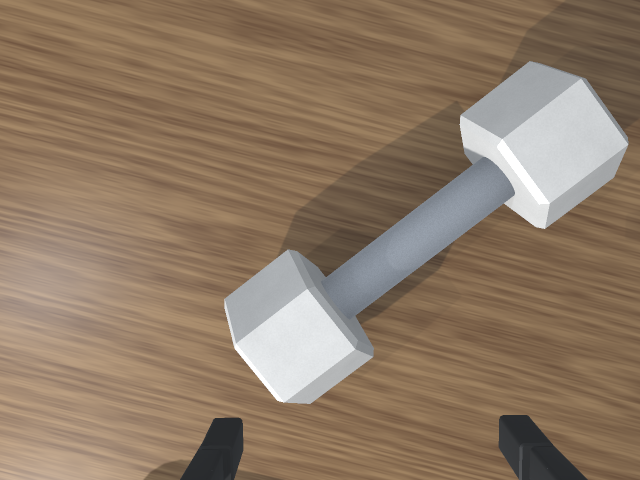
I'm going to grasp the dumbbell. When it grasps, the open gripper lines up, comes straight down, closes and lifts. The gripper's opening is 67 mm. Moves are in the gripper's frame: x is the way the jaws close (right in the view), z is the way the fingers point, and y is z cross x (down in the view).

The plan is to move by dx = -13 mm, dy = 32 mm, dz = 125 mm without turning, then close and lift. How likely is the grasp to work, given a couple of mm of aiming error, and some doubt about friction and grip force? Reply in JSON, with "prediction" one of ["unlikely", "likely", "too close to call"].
{"prediction": "unlikely"}

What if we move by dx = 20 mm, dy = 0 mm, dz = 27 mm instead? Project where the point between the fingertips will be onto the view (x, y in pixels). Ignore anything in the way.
(428, 392)

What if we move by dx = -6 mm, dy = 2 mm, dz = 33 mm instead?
(342, 392)
